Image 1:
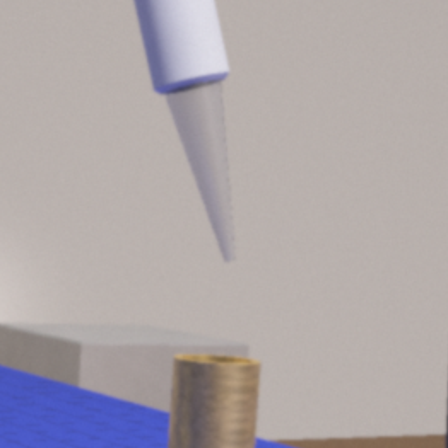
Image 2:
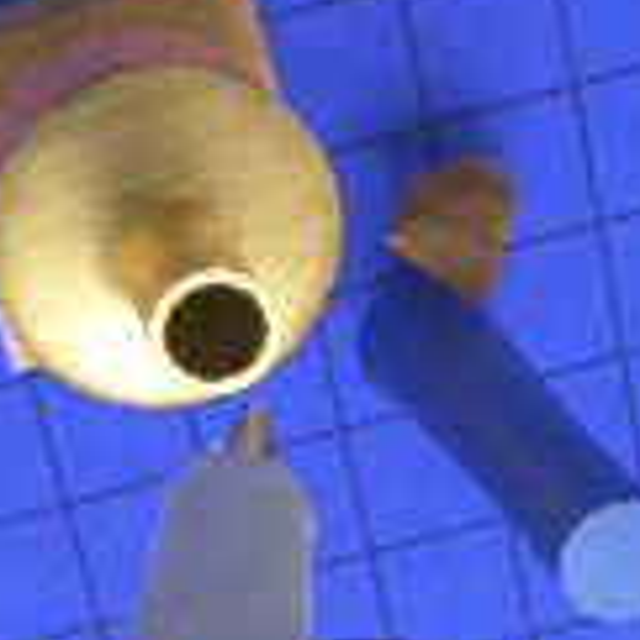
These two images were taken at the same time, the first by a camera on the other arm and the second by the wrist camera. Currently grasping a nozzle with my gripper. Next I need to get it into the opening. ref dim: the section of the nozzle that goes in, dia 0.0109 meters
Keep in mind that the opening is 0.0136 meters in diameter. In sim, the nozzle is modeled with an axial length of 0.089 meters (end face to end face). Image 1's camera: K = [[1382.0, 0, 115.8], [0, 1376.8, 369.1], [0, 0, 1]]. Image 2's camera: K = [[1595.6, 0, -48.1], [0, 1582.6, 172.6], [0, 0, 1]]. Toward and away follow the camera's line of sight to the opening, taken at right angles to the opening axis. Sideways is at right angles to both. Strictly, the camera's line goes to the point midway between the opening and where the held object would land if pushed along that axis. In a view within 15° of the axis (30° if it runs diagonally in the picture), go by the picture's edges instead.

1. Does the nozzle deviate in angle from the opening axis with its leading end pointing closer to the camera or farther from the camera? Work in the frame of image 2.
farther
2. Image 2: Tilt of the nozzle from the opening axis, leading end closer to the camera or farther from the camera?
farther
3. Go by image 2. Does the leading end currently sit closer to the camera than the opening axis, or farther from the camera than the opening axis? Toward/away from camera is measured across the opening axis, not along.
farther
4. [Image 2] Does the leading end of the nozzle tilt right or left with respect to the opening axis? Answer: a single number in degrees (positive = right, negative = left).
11
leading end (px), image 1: (230, 260)
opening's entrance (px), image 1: (217, 358)
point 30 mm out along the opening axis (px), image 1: (227, 201)
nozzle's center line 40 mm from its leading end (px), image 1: (184, 49)
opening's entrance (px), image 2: (215, 333)
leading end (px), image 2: (253, 405)
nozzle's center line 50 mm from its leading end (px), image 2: (225, 592)
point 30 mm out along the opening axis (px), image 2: (271, 430)
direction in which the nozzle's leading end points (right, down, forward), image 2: [0.23, -0.18, 0.96]
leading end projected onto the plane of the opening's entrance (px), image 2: (219, 346)
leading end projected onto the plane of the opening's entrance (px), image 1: (223, 360)
